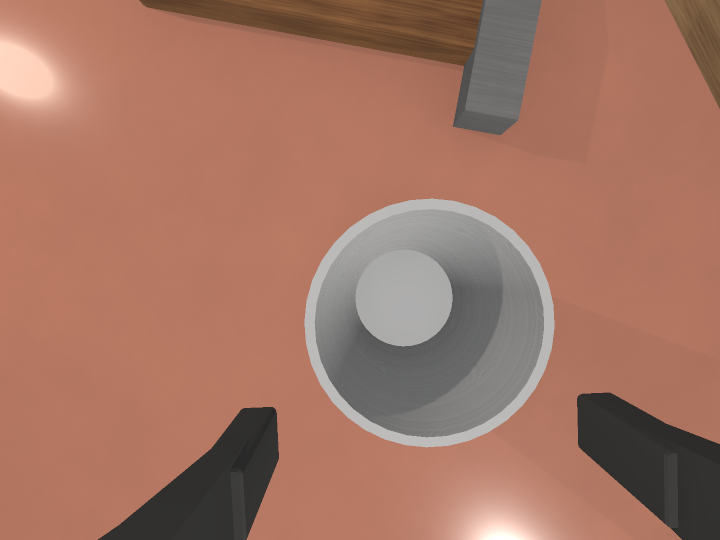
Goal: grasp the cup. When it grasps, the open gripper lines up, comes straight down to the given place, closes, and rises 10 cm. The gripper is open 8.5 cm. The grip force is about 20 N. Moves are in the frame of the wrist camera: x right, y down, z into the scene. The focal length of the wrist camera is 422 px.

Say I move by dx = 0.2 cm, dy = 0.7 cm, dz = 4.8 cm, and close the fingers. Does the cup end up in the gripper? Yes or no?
No

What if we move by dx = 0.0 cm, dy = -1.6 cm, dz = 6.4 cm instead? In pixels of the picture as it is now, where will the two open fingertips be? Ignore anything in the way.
(306, 341) and (501, 333)

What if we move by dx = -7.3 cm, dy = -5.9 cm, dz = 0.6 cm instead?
(37, 227) and (320, 215)

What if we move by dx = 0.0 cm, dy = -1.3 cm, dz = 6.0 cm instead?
(305, 348) and (504, 339)

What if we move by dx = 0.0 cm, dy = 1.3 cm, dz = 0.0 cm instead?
(278, 480) and (576, 468)

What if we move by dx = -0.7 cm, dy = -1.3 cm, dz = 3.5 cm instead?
(277, 360) and (508, 351)

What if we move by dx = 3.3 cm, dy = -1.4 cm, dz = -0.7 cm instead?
(397, 392) and (715, 378)

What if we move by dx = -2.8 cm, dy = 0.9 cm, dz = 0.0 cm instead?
(179, 465) and (477, 452)

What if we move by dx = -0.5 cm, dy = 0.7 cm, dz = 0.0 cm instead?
(261, 457) and (559, 444)
